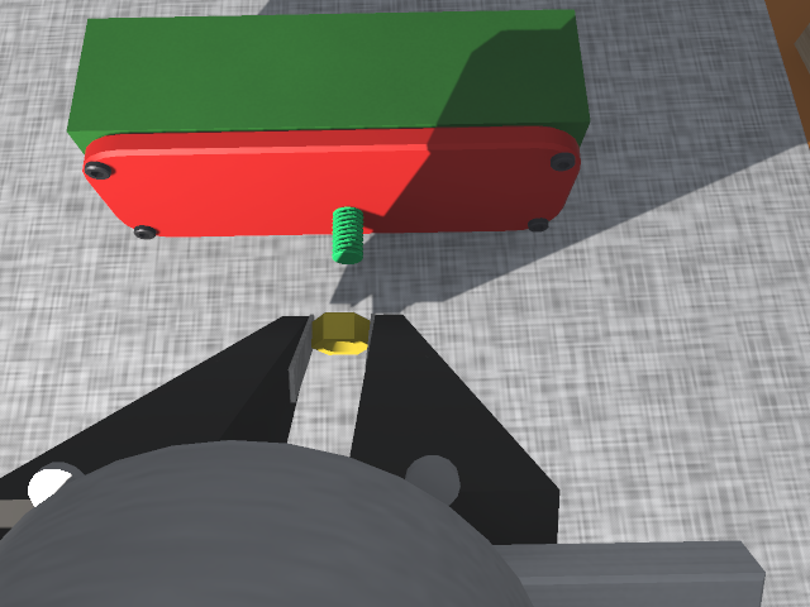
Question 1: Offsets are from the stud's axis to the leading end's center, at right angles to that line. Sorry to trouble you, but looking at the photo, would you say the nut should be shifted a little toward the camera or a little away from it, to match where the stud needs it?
toward
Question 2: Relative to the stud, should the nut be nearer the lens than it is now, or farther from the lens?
Nearer
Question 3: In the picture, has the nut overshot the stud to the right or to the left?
It has overshot to the left.
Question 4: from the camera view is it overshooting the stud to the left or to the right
to the left
